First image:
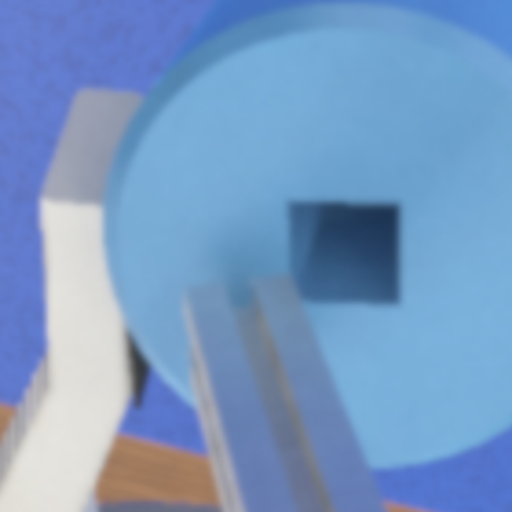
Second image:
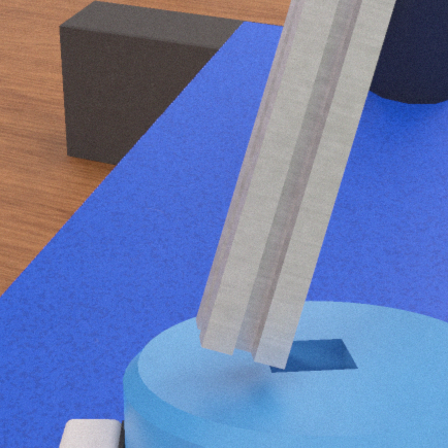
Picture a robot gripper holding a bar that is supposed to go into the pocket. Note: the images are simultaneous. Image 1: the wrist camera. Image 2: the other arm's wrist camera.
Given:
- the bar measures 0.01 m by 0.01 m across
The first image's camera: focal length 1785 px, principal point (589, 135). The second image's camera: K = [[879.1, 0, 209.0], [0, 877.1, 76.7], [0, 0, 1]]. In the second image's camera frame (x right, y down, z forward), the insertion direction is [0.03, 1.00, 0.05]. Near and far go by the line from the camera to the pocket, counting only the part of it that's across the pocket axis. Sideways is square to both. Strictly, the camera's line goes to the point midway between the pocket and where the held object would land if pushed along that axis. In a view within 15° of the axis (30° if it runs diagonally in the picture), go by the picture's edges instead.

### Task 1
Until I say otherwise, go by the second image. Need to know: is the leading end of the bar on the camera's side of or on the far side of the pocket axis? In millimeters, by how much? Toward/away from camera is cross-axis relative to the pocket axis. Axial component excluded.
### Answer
Camera's side, 7.2 mm
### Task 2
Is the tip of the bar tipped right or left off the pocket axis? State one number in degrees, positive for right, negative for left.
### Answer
-18
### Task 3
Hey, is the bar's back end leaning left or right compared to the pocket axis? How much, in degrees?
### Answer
Right, 18°
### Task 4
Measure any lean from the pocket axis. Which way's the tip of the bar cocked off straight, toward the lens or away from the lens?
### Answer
Toward
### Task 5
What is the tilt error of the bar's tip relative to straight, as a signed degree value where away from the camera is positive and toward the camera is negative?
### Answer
-3°
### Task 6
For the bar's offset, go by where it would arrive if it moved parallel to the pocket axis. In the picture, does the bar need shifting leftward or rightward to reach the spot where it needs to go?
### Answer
It needs shifting rightward.
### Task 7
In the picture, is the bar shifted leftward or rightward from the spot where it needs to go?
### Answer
It's shifted leftward.
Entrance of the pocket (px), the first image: (344, 253)
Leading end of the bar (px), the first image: (240, 328)
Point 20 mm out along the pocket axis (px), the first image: (313, 349)
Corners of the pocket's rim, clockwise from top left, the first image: (287, 200), (400, 203), (400, 305), (290, 301)
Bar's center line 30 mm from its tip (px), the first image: (292, 486)
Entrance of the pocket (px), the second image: (308, 354)
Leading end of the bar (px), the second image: (238, 343)
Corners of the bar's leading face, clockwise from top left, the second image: (195, 319), (271, 339), (284, 369), (201, 347)
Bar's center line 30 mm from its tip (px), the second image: (309, 104)
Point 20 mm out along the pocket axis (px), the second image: (304, 200)
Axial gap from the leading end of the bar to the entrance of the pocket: 4.2 mm
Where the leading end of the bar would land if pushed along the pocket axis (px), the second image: (239, 377)
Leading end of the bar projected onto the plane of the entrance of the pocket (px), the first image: (248, 309)
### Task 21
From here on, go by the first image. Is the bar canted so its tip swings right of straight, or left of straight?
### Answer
Left
